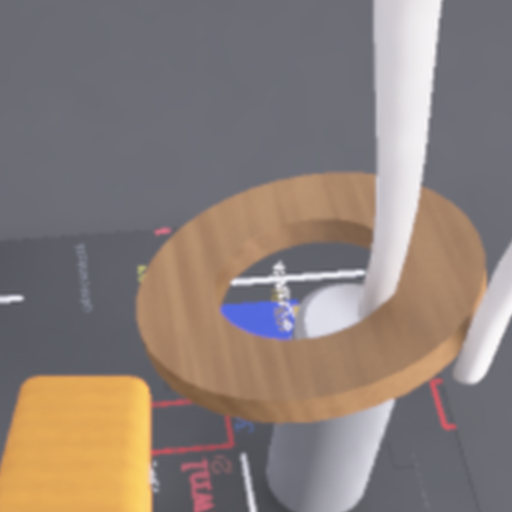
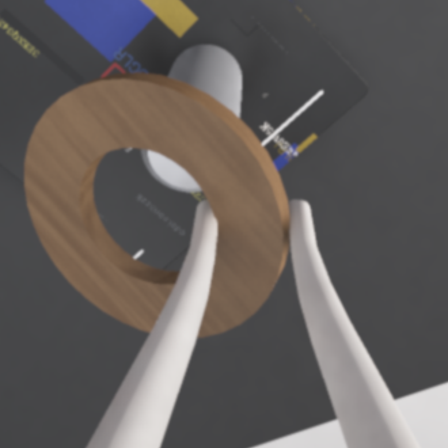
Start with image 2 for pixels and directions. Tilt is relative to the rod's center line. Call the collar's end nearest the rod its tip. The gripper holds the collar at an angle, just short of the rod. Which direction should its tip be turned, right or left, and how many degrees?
Left, 19 degrees

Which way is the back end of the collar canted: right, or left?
It's canted left.

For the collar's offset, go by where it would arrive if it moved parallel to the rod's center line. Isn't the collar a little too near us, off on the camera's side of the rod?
No

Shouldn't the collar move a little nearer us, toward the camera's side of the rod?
Yes

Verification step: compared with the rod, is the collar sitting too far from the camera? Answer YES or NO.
YES

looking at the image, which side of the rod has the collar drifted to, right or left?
left

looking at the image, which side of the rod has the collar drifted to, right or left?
left

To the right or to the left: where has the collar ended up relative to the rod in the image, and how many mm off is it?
To the left, 4 mm
